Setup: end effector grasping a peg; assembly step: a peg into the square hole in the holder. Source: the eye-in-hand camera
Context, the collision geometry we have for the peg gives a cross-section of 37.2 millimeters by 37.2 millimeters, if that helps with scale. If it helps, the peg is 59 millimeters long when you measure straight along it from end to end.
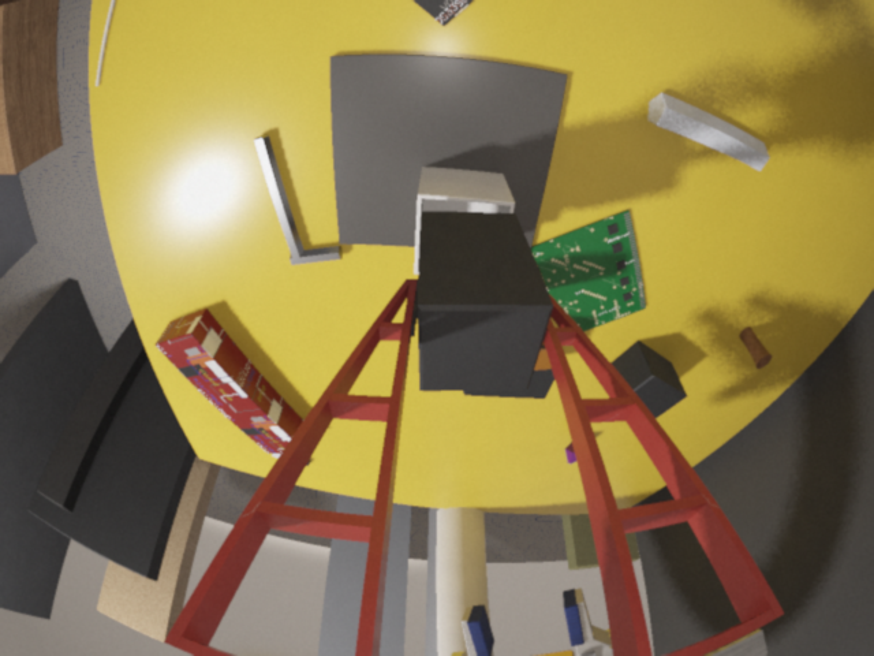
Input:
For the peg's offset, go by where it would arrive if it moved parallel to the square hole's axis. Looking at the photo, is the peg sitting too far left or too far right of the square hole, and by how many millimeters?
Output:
Too far right, 1 mm
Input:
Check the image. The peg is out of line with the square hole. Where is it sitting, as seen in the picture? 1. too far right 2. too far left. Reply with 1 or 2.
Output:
1
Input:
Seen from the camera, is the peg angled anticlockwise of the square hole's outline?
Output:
Yes
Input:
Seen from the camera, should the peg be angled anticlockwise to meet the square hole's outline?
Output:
No
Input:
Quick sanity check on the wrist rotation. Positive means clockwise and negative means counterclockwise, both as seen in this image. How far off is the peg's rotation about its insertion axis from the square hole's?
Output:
-3°
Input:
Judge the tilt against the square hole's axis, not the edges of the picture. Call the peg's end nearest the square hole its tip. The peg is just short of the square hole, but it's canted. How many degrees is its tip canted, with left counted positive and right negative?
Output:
+2°
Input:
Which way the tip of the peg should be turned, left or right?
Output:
It should be turned to the right.
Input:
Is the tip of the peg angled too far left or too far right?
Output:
Too far left
